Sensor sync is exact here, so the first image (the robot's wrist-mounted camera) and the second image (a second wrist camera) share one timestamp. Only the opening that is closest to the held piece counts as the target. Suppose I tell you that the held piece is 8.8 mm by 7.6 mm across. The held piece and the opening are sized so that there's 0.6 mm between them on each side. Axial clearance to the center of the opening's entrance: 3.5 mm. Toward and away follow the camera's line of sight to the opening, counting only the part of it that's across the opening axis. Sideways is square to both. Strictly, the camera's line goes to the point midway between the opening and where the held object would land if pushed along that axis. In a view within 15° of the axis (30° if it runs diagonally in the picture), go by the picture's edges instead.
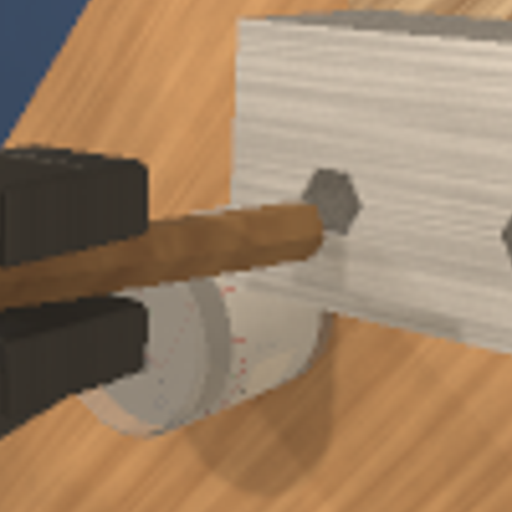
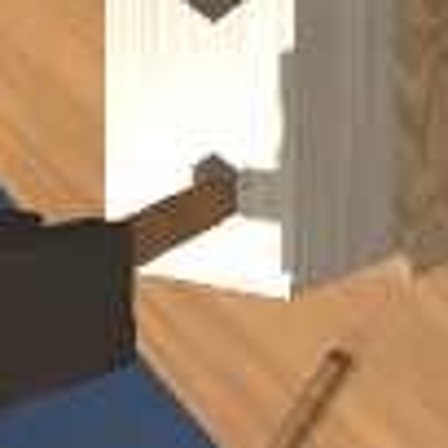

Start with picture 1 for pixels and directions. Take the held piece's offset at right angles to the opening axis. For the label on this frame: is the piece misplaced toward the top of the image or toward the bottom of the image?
Bottom

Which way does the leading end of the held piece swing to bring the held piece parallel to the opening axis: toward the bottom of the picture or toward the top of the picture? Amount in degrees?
up, 6 deg

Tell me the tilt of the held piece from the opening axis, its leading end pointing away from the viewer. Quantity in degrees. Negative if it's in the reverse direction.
-9

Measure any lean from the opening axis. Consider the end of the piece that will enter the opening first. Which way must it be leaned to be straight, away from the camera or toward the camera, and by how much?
Away from the camera, 9°

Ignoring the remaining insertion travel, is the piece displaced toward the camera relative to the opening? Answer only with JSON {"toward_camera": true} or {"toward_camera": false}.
{"toward_camera": false}

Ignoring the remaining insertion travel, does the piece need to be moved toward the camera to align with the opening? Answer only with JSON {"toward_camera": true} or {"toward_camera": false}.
{"toward_camera": true}

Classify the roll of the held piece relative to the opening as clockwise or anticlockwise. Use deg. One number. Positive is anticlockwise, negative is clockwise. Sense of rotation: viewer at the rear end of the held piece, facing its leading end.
2

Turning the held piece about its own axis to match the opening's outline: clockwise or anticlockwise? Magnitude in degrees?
clockwise, 2 deg

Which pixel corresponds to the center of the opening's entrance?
(330, 202)

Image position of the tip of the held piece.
(304, 229)

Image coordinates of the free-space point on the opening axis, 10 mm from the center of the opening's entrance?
(289, 214)

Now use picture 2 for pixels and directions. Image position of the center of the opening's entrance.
(213, 182)

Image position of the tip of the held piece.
(219, 198)

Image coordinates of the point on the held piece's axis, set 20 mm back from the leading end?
(141, 237)

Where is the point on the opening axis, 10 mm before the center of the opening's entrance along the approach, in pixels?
(177, 190)

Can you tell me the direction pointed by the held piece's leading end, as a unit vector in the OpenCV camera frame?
[0.72, -0.19, 0.67]

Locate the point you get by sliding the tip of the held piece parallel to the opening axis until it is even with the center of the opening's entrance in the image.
(231, 195)

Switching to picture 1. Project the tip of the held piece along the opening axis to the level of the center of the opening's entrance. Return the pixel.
(317, 225)
